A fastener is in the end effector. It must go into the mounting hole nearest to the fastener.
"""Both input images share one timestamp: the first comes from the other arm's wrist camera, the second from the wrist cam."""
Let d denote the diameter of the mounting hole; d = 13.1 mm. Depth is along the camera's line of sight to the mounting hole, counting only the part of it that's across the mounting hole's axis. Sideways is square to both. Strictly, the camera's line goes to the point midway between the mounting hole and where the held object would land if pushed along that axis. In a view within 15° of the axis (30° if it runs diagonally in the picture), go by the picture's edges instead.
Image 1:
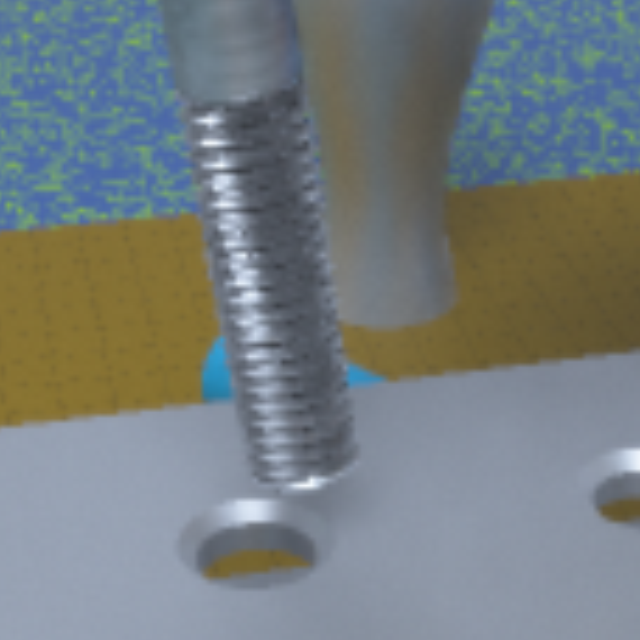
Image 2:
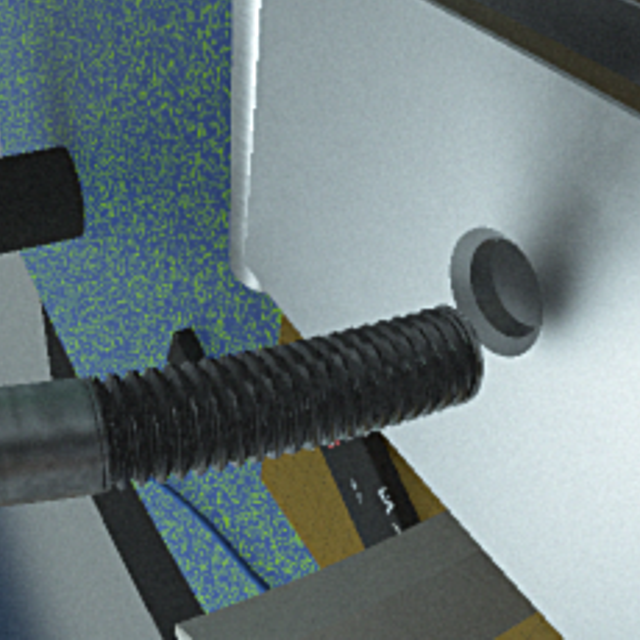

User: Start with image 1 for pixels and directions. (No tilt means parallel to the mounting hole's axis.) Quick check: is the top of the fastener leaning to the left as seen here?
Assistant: Yes.
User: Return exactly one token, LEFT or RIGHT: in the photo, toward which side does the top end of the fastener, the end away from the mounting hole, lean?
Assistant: LEFT
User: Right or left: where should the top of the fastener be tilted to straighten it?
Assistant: right
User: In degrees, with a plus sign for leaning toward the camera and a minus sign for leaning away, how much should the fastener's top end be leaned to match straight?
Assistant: +2°
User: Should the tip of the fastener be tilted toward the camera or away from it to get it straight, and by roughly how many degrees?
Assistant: Away from the camera, 2°
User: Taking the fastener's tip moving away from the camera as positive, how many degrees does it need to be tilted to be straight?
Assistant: 2°
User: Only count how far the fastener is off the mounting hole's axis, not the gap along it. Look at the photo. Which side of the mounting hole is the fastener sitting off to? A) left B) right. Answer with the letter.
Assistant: B
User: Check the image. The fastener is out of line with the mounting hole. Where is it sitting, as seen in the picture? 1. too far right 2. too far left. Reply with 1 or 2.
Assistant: 1
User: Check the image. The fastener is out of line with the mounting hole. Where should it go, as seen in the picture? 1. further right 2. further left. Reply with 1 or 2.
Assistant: 2
